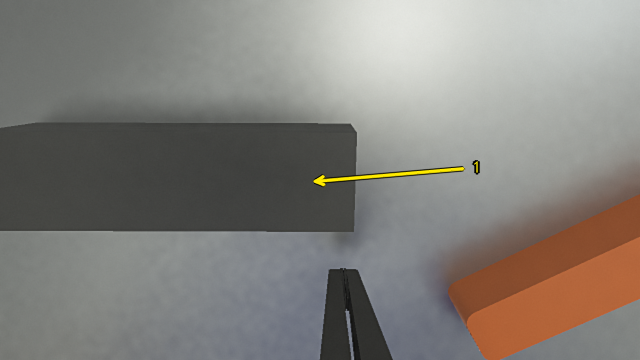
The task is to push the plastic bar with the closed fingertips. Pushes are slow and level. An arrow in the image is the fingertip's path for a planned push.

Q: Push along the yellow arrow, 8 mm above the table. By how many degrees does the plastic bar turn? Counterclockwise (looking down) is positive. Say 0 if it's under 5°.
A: 0
